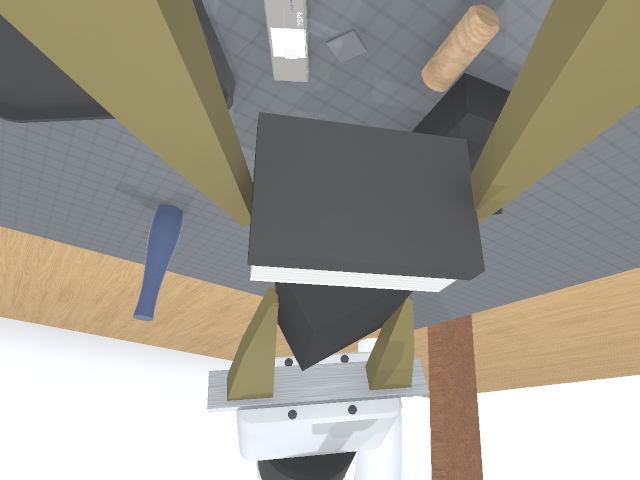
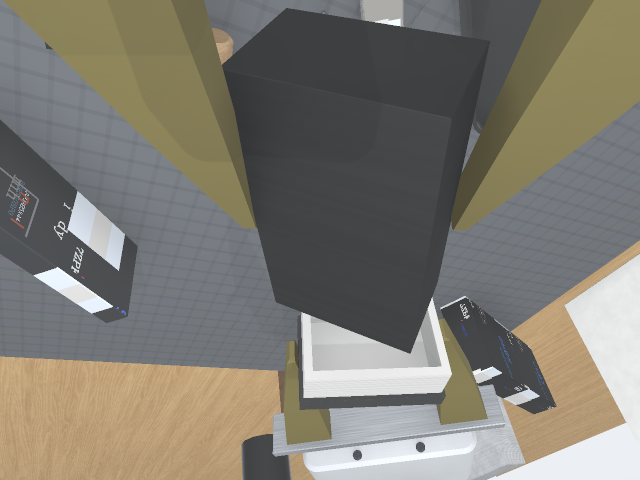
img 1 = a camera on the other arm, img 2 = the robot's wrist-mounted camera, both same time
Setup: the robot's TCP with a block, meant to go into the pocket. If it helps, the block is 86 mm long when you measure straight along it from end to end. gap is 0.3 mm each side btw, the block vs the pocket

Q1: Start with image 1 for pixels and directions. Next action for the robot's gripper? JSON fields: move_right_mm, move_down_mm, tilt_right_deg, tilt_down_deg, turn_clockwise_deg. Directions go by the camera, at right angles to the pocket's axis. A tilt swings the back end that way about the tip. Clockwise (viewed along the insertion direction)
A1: {"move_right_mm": -9.5, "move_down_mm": -0.8, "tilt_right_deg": -7, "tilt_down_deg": -1, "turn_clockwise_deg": -29}
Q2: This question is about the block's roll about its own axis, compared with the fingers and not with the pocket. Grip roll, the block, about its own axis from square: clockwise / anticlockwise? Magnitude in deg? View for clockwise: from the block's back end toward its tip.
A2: Clockwise, 24°
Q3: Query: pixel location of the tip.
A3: (353, 265)
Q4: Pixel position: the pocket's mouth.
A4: (347, 228)
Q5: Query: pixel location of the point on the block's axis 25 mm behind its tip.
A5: (344, 287)
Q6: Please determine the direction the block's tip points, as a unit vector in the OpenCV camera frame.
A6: [0.10, -0.41, -0.91]
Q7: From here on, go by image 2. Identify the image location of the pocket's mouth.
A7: (373, 333)
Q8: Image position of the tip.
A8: (357, 292)
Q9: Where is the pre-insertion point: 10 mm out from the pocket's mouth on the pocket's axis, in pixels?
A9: (376, 319)
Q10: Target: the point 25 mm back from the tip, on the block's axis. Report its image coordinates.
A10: (356, 246)
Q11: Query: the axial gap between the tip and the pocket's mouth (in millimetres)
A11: 29.0 mm
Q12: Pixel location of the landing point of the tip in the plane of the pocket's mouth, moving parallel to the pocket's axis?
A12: (349, 336)
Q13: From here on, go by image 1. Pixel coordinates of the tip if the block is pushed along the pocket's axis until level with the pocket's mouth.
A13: (377, 233)
